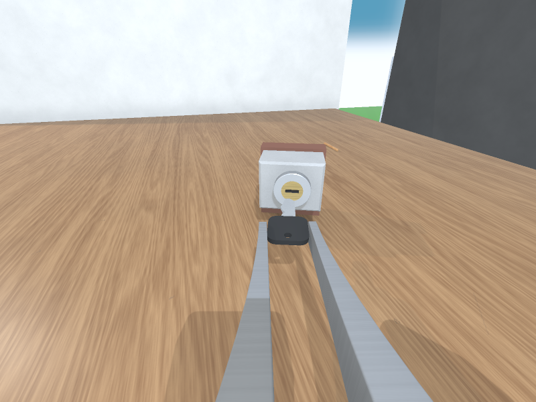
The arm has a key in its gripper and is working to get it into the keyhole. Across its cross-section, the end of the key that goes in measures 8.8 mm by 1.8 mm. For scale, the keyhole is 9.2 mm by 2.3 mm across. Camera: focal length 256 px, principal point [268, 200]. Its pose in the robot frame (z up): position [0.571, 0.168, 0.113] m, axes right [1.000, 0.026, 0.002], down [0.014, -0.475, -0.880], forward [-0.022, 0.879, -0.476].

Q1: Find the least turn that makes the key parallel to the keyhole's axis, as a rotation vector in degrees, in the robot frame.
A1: [-3, 0, -3]
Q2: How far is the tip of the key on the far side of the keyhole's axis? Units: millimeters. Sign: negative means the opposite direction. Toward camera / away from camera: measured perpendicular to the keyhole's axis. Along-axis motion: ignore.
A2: 1.1
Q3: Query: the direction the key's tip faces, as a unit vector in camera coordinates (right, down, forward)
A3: [0.06, -0.51, 0.86]
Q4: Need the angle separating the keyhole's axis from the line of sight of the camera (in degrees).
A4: 26°
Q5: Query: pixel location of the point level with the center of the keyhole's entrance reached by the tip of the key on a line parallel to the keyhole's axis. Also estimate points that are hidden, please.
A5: [288, 192]
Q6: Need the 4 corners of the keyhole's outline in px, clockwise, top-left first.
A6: [285, 189], [299, 190], [298, 193], [285, 192]
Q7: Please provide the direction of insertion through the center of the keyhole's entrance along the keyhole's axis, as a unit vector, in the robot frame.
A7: [0.09, 1.00, 0.00]
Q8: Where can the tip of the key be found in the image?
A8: [287, 199]
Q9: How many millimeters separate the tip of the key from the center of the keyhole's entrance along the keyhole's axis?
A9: 10.6 mm
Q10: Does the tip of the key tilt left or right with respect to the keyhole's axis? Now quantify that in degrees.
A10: left, 3°
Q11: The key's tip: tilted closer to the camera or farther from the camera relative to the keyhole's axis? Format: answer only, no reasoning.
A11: closer
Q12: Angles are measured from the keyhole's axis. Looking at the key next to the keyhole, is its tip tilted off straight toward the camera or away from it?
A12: Its tip is tilted off toward the camera.
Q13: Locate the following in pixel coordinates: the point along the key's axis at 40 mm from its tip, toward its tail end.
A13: [287, 239]
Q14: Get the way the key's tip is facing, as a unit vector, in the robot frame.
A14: [0.04, 1.00, 0.04]
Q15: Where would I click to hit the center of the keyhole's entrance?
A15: [292, 191]
